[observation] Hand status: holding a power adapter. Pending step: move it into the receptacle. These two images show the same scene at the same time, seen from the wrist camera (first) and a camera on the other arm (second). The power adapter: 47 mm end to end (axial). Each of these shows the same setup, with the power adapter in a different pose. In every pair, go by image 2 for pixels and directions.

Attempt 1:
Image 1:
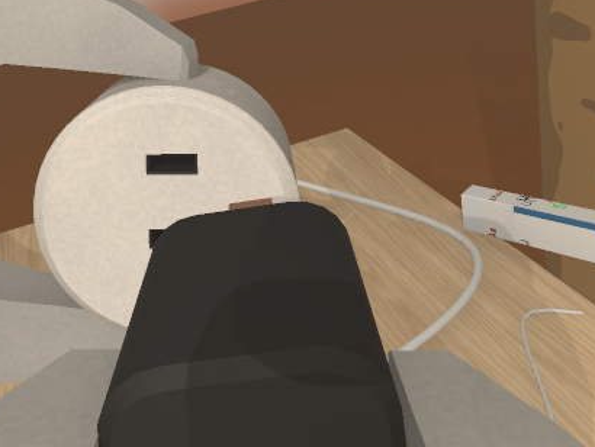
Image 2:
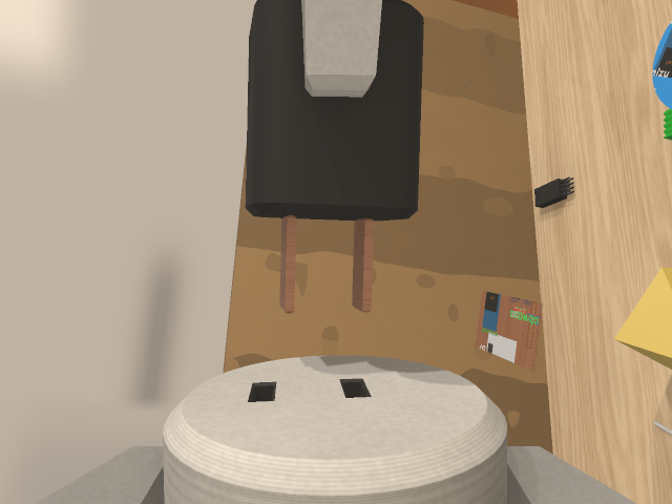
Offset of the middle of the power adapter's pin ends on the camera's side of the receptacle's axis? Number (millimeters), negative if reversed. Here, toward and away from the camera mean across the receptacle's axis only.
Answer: -13.8
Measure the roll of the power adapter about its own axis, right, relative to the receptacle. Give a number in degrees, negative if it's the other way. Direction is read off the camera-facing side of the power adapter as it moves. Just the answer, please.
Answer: 9
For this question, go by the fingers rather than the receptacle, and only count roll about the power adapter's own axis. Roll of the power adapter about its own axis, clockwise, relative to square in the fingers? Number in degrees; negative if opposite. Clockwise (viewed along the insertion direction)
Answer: -9
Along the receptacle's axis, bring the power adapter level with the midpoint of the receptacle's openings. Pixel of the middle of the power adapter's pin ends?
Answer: (325, 362)
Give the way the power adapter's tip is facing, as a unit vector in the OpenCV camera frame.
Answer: [-0.03, 1.00, 0.03]

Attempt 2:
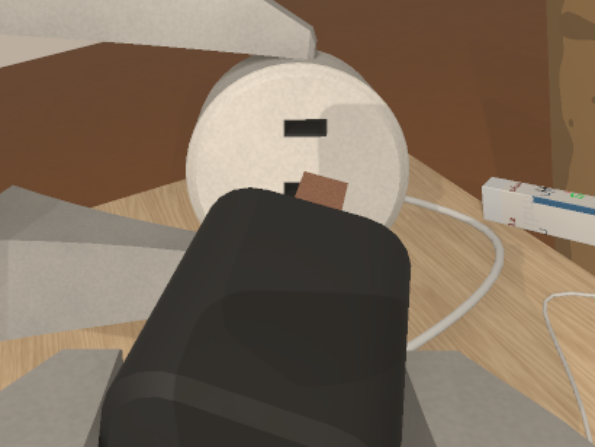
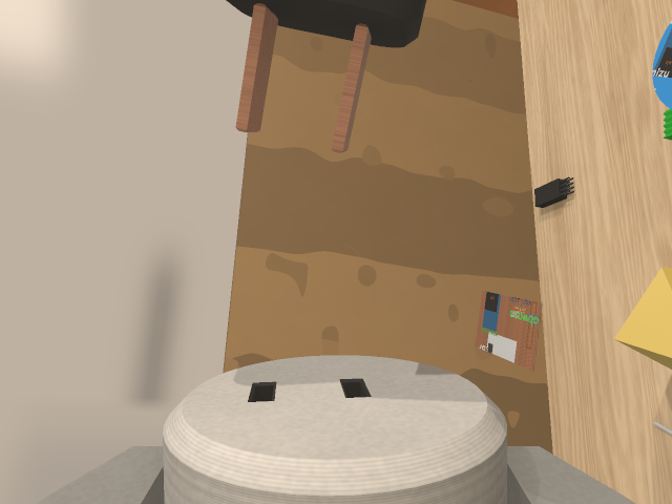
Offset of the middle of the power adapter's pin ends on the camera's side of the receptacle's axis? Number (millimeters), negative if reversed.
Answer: 0.8
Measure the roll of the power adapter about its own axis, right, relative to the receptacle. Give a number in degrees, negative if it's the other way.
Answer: -11
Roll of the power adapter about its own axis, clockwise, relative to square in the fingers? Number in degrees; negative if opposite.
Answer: 10
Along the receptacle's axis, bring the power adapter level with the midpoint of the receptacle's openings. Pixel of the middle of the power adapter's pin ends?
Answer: (297, 391)
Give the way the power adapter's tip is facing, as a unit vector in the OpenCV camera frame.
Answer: [-0.20, 0.95, 0.25]

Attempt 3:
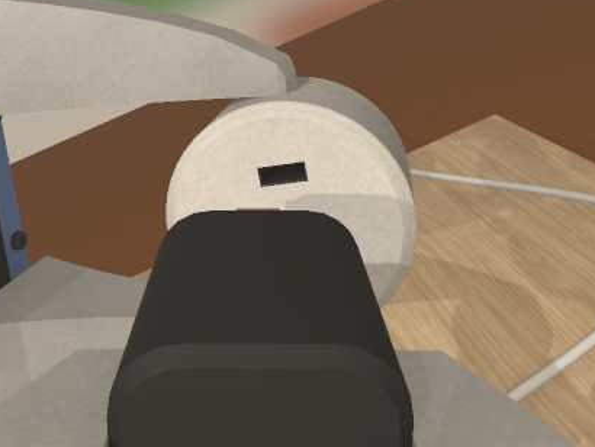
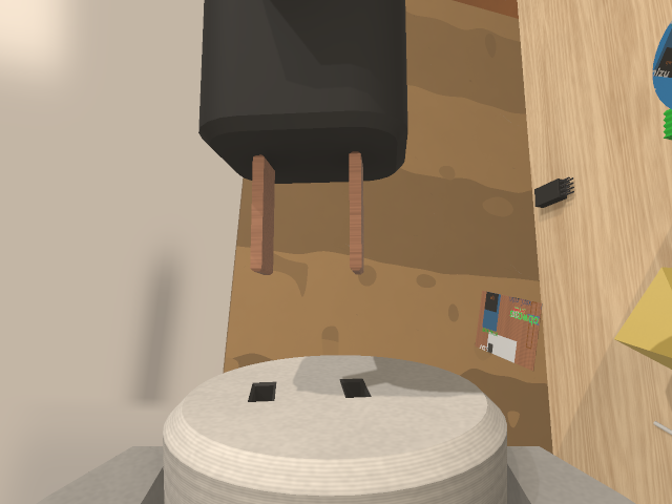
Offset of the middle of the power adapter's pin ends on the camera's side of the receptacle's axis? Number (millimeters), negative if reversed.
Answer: 2.6
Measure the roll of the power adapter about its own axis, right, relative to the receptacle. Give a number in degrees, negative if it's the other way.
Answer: -11
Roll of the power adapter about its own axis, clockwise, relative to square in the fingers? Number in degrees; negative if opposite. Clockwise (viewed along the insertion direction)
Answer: 0
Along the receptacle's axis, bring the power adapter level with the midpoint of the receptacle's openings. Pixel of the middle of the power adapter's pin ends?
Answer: (310, 395)
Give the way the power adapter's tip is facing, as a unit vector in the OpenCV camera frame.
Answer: [0.00, 0.99, -0.14]
